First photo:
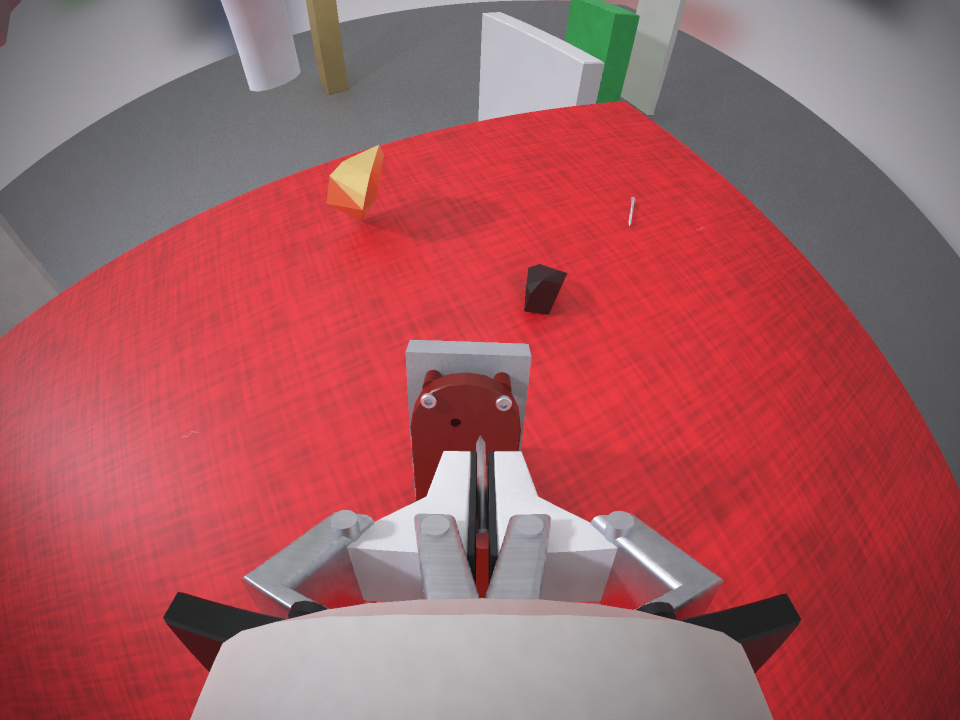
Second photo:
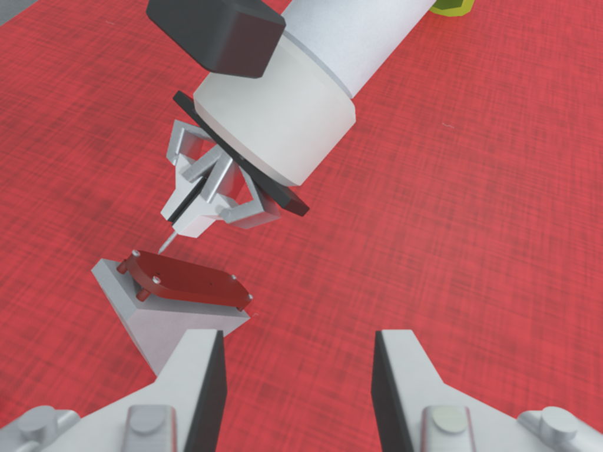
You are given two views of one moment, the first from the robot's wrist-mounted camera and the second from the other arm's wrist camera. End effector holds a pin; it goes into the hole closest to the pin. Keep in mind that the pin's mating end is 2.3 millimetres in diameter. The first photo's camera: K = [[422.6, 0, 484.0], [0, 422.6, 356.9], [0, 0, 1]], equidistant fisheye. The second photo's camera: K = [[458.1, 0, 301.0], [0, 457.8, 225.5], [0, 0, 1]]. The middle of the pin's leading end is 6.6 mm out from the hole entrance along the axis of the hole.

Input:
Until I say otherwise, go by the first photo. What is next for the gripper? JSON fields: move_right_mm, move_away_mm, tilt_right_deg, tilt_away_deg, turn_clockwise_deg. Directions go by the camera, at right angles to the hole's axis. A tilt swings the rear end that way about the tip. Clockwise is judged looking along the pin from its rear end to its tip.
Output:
{"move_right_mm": -6.8, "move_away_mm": 0.9, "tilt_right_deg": -1, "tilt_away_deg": 2, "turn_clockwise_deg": 0}
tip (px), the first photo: [480, 435]
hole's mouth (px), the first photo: [455, 422]
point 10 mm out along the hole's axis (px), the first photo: [453, 445]
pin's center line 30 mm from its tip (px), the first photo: [482, 520]
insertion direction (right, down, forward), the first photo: [-0.01, -0.45, 0.89]
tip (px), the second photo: [157, 254]
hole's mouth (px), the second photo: [157, 272]
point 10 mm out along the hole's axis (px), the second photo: [170, 258]
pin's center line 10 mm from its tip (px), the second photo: [169, 240]
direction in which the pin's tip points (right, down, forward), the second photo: [-0.65, 0.75, 0.10]
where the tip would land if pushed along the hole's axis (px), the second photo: [149, 263]
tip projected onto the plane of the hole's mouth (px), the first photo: [480, 421]
